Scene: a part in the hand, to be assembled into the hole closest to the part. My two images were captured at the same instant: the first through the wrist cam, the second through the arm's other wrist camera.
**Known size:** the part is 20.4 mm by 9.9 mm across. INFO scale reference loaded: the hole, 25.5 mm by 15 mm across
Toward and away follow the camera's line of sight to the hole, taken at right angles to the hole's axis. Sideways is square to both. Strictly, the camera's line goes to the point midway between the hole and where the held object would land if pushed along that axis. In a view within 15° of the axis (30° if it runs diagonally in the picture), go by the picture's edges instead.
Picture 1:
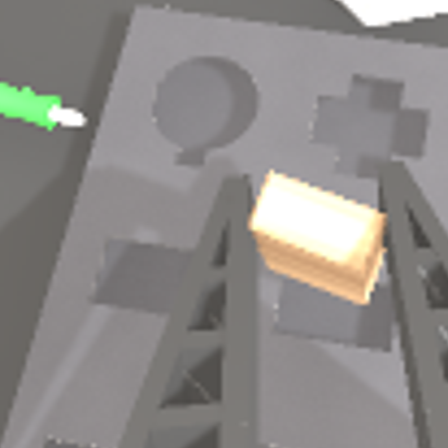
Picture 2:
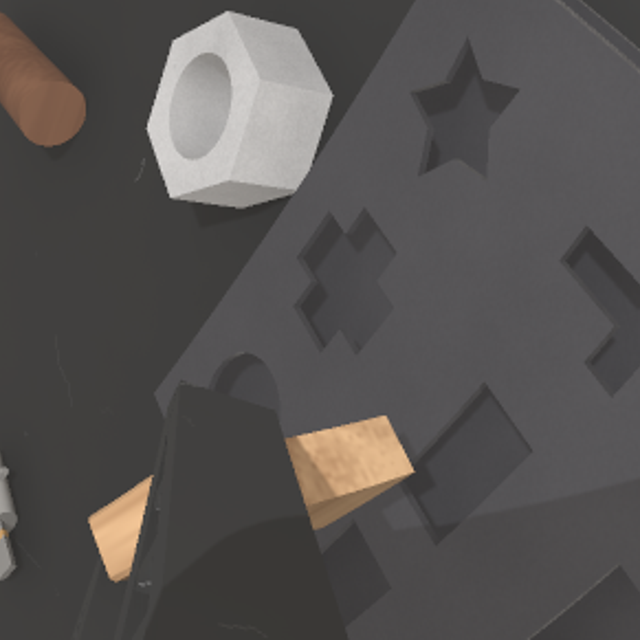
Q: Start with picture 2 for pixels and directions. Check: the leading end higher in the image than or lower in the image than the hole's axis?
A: Higher
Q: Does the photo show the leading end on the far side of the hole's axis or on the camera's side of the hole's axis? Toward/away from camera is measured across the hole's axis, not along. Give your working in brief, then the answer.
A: Picture 2: leading end at (357, 472), hole at (460, 466)
Picture 1: leading end at (326, 264), hole at (336, 308)
Let g be the gap along the axis, d the offset away from picture 2's camera, and s the offset downward in picture 2
s ≈ -1.1 mm
In picture 2 it looks 15.4 mm out along the axis: 0.66 g + 0.75 d = 15.4
In picture 1 it looks -1.6 mm across the axis (right is positive): -0.7 d - 0.71 s = -1.6
Solving: g = 19.5 mm, d = 3.4 mm
Answer: Far side
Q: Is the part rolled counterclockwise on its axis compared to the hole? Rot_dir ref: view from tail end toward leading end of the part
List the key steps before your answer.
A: Across its leading end, its midline runs from (345, 449) to (368, 496)
Matched to the hole, that would run from (342, 452) to (372, 493)
So it's rolled about 12° clockwise
Answer: No
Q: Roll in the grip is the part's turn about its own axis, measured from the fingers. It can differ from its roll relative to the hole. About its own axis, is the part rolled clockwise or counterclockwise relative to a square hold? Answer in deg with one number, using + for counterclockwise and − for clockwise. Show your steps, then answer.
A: Across its leading end, its midline runs from (345, 449) to (368, 496)
Square in the fingers, that would run from (338, 456) to (376, 488)
So it's rolled about 27° clockwise
Answer: -27
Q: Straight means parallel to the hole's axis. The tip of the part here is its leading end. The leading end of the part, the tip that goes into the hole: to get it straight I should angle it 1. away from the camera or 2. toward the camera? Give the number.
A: 2
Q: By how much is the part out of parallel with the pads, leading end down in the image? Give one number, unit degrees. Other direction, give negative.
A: -1
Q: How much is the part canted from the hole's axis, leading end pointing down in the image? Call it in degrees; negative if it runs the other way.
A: -7
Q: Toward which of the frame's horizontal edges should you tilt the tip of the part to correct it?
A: Toward the bottom edge
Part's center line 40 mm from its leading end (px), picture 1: (317, 222)
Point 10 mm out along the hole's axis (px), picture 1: (335, 294)
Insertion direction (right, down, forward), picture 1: [0.04, 0.43, 0.90]
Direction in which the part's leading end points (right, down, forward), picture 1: [0.05, 0.28, 0.96]
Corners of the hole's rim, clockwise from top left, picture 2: (484, 381), (533, 451), (435, 546), (395, 477)
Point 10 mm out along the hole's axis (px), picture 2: (417, 472)
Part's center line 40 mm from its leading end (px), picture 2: (147, 524)
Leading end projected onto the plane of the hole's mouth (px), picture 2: (444, 462)
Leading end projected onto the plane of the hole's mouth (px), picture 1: (328, 294)
